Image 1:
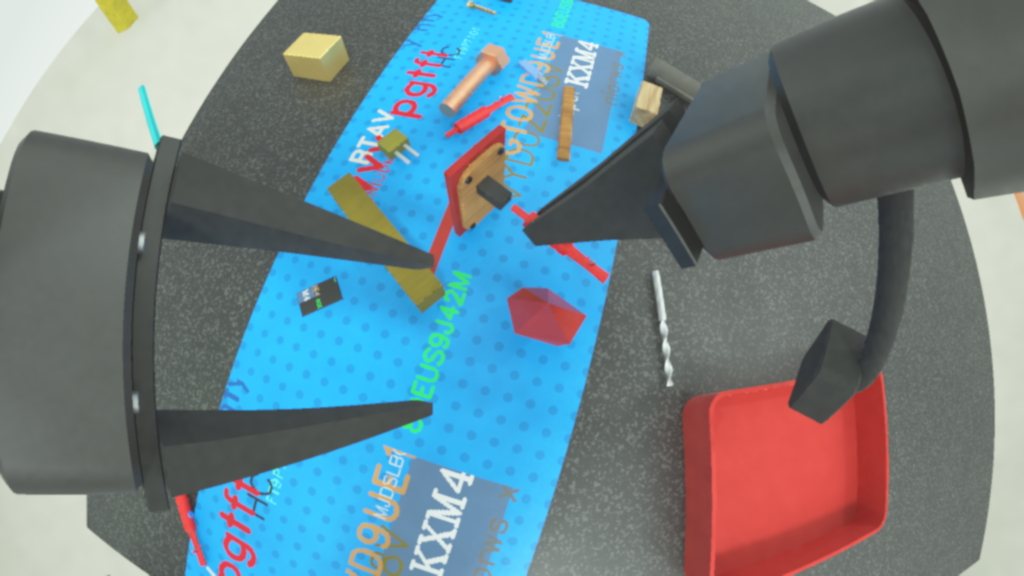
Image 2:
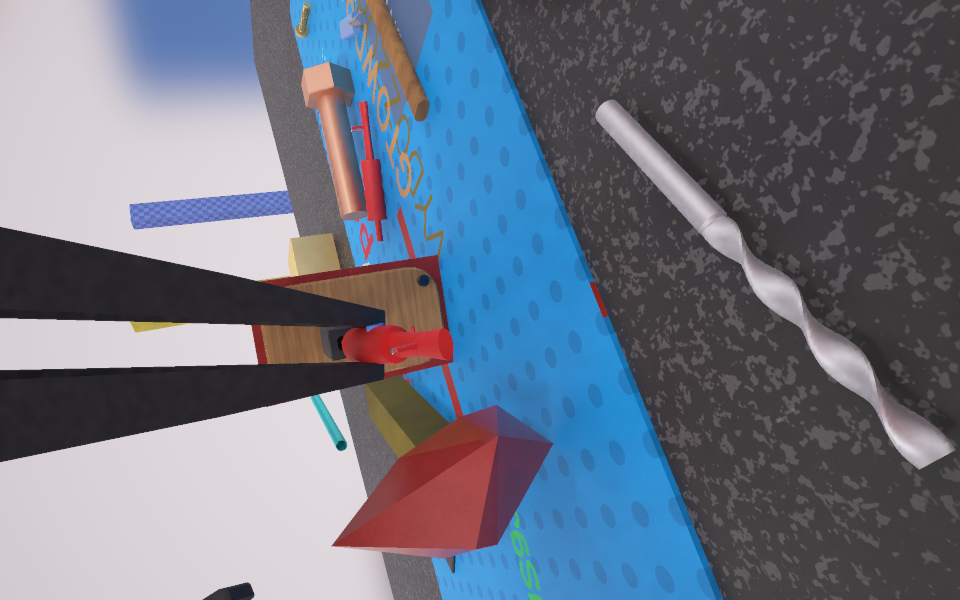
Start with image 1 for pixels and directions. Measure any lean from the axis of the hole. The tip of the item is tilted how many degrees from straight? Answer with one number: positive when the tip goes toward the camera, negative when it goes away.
+10°
